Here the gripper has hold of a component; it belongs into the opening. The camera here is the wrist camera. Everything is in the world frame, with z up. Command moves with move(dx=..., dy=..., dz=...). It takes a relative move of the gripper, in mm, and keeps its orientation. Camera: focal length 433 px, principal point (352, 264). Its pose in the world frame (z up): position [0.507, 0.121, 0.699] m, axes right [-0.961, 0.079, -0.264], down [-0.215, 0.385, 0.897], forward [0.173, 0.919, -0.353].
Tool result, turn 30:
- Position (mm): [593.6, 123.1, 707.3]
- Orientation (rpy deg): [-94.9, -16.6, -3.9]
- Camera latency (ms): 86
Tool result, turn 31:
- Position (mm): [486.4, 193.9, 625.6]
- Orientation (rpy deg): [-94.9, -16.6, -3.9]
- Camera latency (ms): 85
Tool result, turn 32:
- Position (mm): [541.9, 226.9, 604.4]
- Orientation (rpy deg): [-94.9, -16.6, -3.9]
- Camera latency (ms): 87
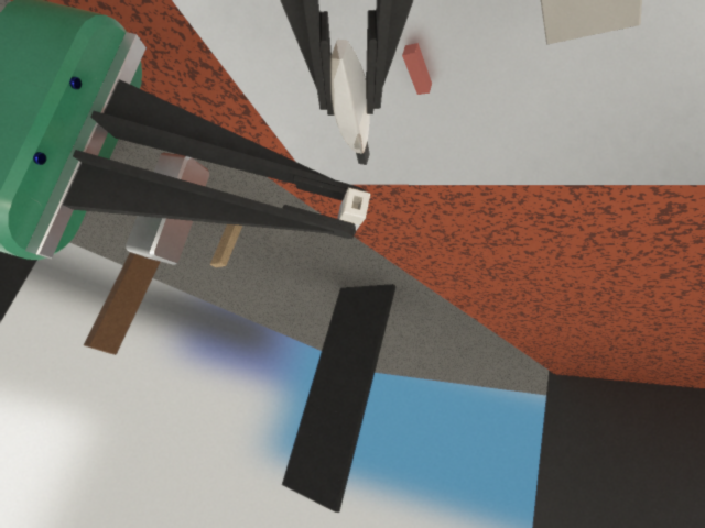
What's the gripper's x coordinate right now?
541.9
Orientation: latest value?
[-94.9, -16.6, -3.9]
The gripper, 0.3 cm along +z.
move(dx=0.0, dy=0.0, dz=3.0)
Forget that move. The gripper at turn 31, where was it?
[486.4, 193.9, 625.6]
